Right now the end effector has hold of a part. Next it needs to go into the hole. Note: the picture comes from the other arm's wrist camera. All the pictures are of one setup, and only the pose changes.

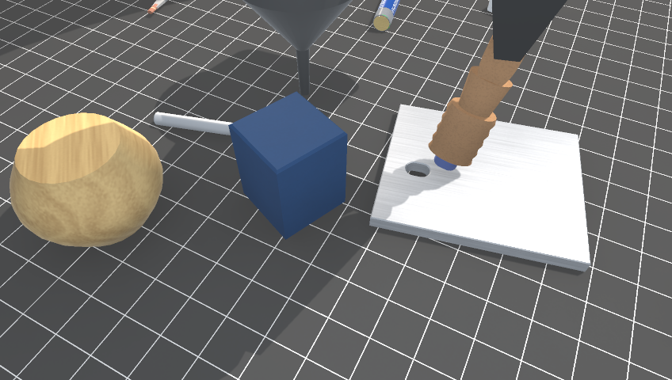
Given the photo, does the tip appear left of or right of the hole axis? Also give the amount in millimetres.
right, 10 mm

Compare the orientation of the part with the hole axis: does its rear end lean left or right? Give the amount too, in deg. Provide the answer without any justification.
right, 9°

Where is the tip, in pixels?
[444, 163]

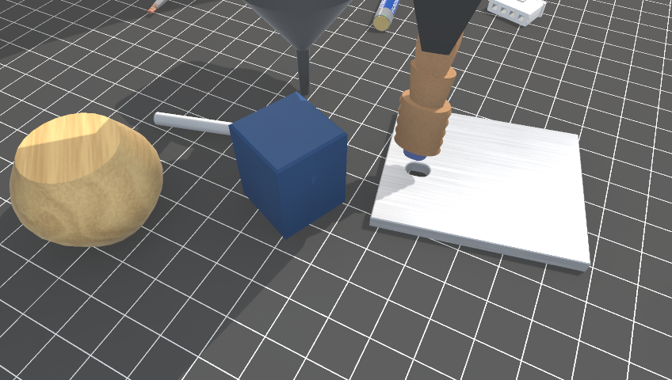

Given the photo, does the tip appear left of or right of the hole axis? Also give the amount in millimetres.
left, 3 mm

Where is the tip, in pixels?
[415, 153]
